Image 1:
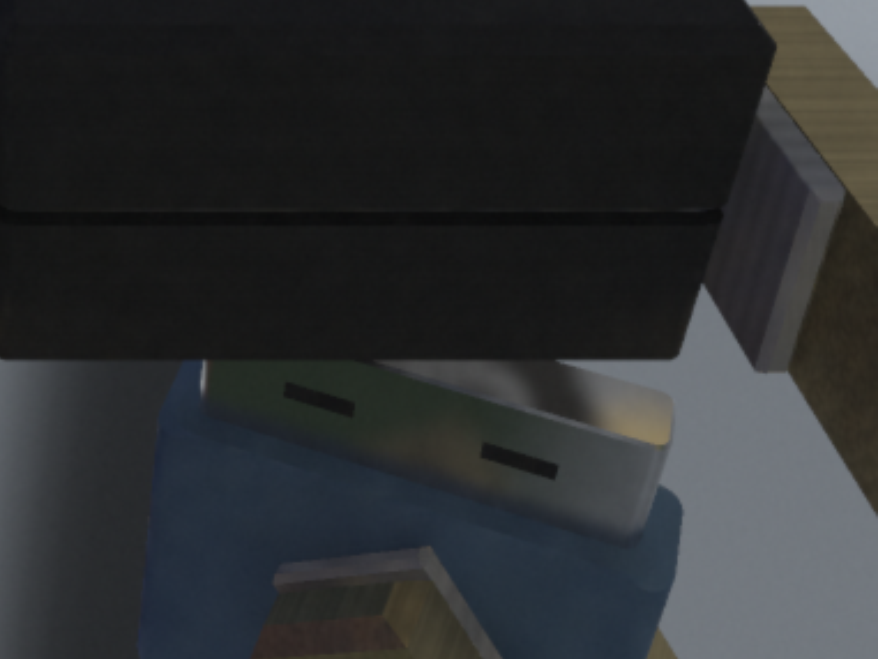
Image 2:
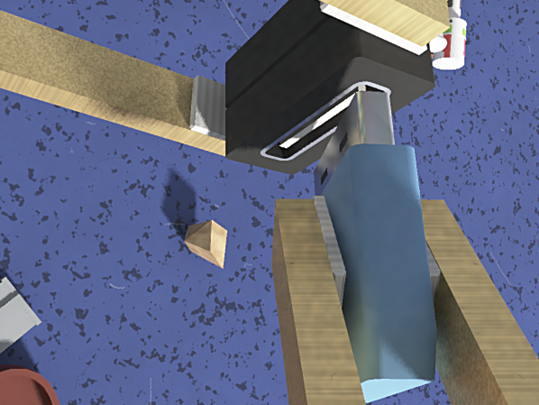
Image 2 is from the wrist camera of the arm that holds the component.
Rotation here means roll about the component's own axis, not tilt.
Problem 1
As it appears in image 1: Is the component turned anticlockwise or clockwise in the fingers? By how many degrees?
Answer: Anticlockwise, 4°

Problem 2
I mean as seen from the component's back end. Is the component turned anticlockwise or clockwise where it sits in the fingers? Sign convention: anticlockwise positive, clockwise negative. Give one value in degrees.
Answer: -4
